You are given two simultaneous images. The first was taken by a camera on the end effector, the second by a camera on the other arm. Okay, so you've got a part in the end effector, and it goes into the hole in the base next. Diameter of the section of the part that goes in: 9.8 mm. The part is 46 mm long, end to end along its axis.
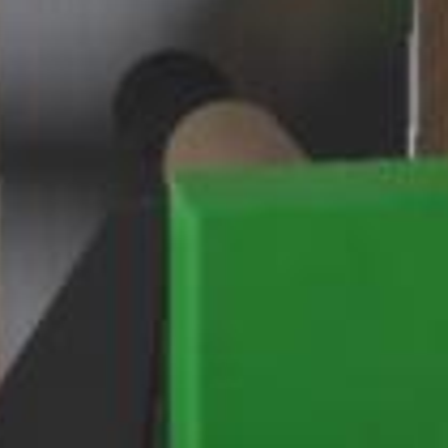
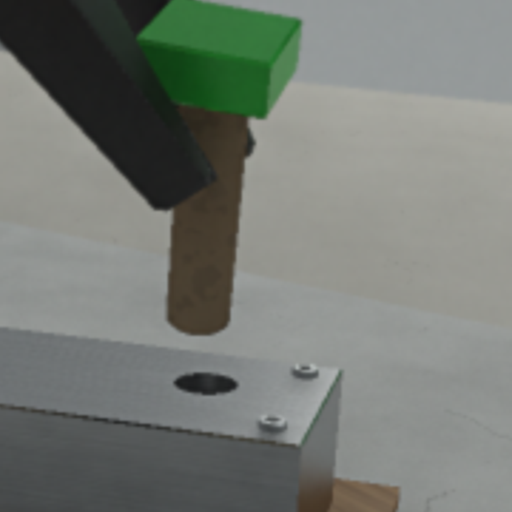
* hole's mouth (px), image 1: (174,108)
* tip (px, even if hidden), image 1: (226,161)
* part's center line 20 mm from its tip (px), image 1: (273,232)
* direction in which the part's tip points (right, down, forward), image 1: [-0.24, -0.08, 0.97]
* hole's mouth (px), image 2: (206,383)
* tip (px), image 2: (197,320)
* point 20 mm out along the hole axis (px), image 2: (211,261)
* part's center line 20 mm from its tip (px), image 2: (206,202)
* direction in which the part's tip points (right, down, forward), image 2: [-0.09, 0.79, 0.61]
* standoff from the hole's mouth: 12 mm
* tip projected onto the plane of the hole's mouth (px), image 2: (194,394)
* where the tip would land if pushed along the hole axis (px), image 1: (238,113)

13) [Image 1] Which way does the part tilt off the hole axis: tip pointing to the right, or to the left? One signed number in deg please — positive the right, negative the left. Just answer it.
-12

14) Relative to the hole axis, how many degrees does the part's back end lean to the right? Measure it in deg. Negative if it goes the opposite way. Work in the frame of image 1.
12

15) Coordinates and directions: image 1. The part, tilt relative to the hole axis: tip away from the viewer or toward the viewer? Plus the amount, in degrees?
10° away

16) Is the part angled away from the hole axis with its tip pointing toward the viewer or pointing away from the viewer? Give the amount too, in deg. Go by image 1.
10° away

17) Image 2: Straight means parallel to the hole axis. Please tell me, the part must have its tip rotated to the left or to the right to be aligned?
To the right.

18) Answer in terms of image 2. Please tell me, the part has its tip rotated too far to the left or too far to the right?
Too far to the left.

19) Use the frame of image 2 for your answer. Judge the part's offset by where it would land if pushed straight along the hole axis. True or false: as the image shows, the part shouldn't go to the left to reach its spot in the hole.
True

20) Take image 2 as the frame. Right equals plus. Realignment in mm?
2 mm
